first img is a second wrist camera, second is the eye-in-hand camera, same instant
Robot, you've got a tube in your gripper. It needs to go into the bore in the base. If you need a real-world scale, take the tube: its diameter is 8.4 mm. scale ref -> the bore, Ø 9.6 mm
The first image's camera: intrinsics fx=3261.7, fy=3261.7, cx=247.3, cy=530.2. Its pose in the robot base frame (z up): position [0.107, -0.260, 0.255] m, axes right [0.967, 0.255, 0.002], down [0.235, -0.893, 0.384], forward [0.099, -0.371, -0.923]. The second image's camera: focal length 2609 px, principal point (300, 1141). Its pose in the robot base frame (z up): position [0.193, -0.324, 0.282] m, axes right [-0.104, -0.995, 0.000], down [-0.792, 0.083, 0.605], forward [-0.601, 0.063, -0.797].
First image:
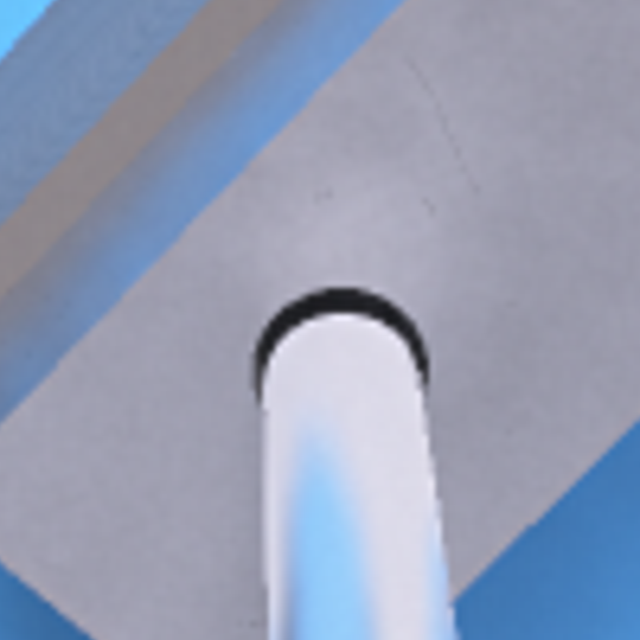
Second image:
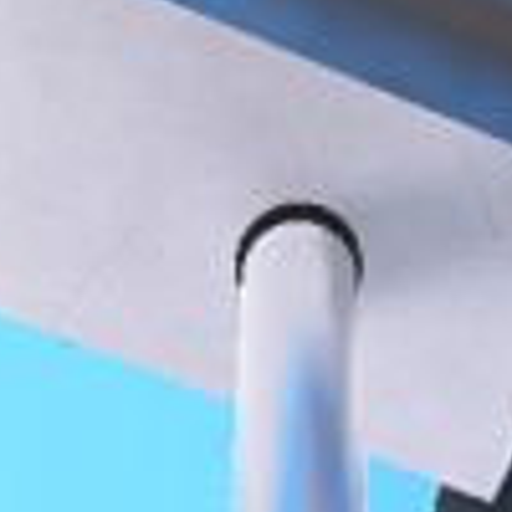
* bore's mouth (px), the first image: (340, 371)
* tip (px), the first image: (341, 387)
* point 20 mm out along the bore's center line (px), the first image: (351, 510)
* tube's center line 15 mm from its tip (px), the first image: (350, 492)
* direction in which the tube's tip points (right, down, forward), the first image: [0.00, -0.38, 0.92]
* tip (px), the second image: (299, 279)
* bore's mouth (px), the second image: (298, 267)
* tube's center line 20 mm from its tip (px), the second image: (299, 379)
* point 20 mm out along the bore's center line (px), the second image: (298, 365)
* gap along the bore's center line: 2.6 mm
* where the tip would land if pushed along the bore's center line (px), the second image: (299, 267)
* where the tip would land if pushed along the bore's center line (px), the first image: (340, 371)
